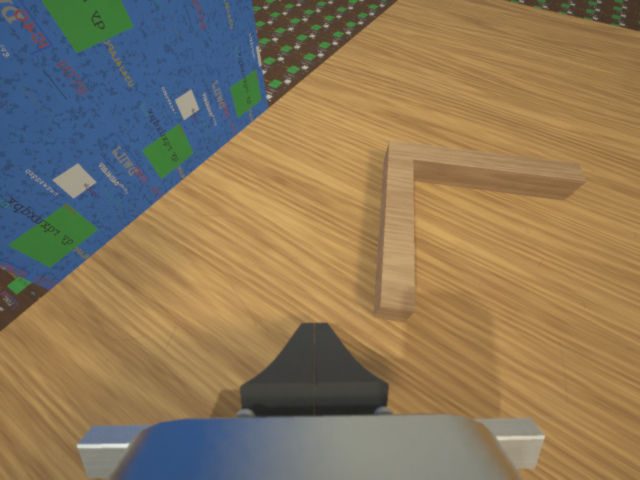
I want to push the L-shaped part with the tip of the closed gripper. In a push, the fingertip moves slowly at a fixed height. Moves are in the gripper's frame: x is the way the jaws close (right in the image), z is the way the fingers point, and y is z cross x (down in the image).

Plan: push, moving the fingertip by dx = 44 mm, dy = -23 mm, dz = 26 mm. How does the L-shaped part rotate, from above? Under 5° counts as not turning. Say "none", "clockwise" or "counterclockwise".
counterclockwise

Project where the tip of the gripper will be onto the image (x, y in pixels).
(398, 257)

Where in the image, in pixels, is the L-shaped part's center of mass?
(442, 195)
